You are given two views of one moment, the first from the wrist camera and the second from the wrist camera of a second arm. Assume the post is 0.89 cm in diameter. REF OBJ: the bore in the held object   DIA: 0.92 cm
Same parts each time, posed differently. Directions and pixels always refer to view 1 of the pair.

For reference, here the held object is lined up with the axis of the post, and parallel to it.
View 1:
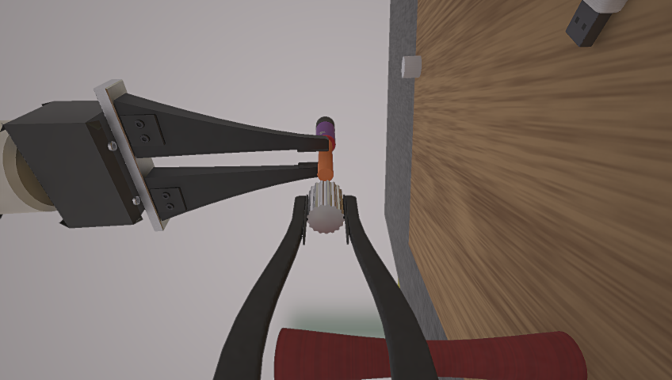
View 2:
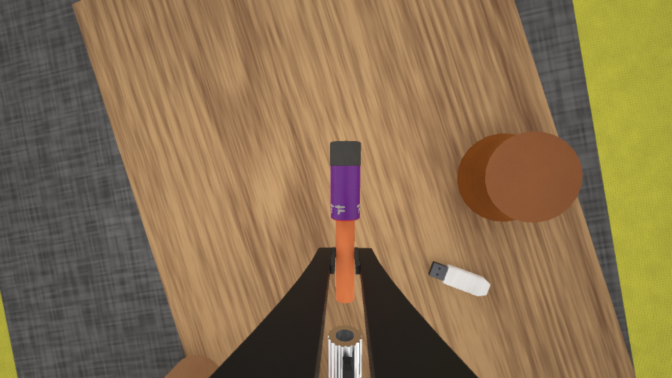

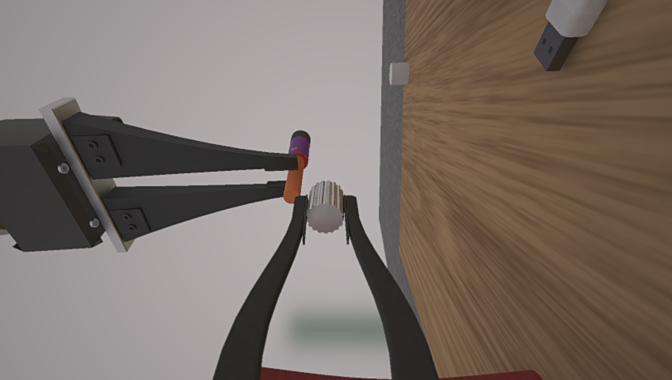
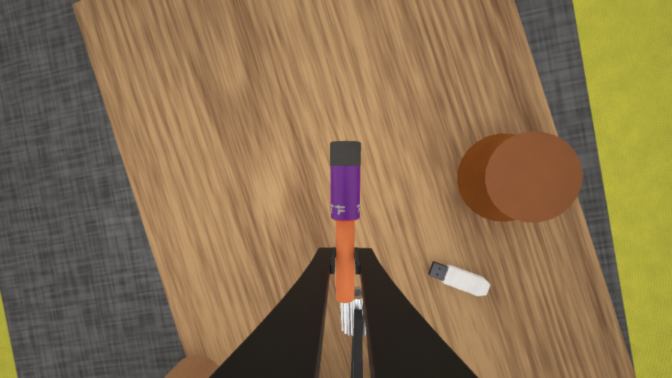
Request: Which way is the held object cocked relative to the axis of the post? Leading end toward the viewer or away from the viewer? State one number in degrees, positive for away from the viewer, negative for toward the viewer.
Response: 2

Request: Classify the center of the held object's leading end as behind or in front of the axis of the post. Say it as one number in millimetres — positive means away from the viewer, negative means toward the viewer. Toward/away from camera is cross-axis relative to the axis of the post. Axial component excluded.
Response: -7.4

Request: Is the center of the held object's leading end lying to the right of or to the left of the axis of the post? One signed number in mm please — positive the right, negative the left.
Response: 17.7
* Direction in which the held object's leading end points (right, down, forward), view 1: [0.00, -0.54, 0.84]

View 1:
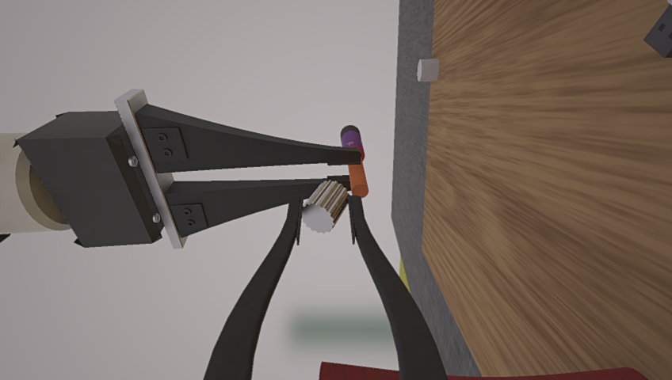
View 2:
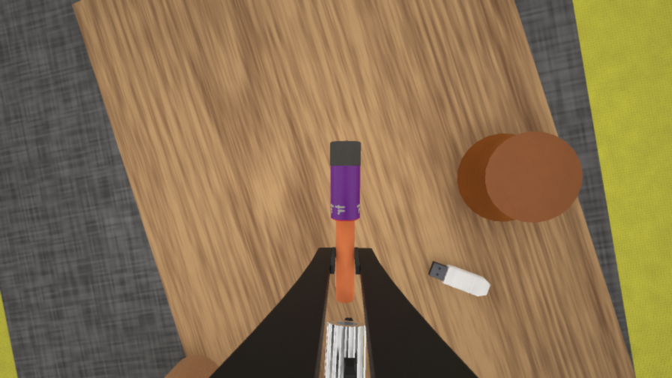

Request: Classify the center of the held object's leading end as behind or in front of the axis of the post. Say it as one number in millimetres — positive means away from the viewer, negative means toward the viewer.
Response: -2.6

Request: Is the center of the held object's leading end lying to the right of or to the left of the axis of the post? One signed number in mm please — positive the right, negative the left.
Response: -13.5
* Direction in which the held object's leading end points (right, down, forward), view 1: [0.38, -0.55, 0.74]
